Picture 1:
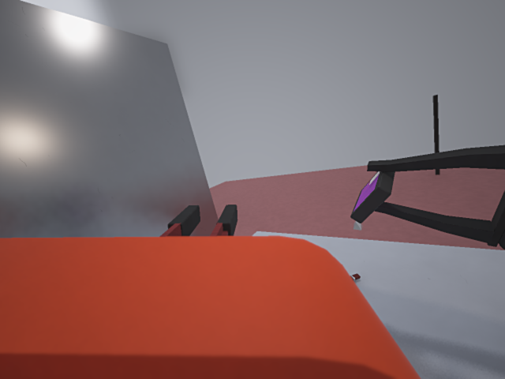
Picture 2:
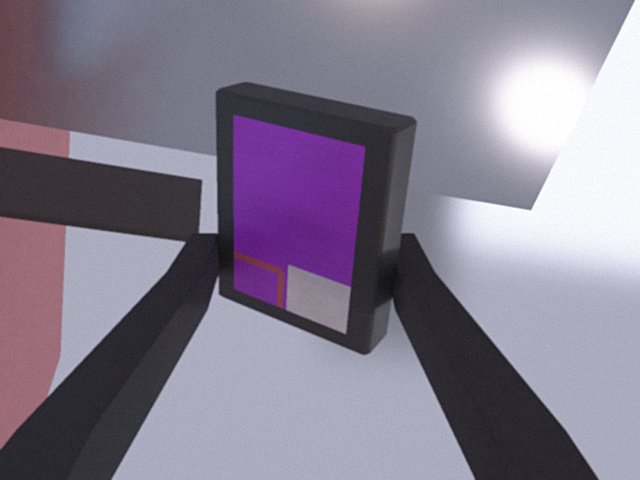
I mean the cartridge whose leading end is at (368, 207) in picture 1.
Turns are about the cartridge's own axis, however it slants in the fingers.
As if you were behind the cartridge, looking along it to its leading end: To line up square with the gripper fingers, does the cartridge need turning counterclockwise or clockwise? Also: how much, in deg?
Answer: 31 degrees clockwise

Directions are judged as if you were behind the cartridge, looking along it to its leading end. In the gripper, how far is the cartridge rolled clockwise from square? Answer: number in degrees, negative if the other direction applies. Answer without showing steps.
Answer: -31

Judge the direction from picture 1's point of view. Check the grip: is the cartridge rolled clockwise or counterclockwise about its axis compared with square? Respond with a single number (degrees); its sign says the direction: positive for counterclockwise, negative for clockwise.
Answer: -31

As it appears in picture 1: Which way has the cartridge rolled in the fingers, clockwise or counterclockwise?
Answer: clockwise
